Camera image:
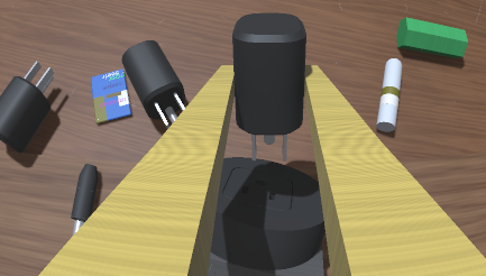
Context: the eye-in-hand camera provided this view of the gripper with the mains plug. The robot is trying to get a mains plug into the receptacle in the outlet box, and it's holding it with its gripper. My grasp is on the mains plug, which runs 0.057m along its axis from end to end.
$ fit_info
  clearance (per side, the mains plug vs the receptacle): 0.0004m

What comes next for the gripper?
Swing the mains plug's tail end 11 degrees to the right and 14 degrees further from the camera, pivoting on its tip. Turn it 7 degrees clockwise, as seen from its tail end. Move the mains plug 6 mm further from the camera. Then slide it straight in.
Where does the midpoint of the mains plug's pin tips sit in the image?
(269, 149)
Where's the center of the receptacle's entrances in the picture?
(260, 187)
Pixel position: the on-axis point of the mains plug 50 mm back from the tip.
(269, 40)
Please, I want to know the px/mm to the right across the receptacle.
2.1
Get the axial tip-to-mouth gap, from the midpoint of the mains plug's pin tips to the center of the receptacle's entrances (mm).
22 mm
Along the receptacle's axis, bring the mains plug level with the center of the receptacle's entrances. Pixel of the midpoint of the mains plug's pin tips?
(259, 193)
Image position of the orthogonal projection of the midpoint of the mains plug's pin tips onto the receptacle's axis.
(269, 145)
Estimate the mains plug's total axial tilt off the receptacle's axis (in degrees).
18 degrees
